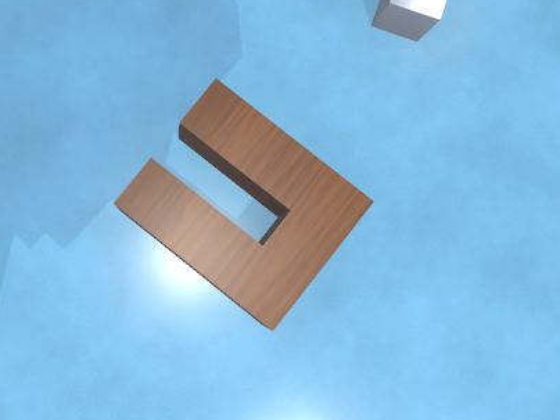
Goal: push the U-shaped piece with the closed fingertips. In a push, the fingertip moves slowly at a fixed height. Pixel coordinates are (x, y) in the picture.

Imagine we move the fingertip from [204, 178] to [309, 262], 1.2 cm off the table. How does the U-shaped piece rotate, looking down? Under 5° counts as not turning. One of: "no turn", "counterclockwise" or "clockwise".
no turn
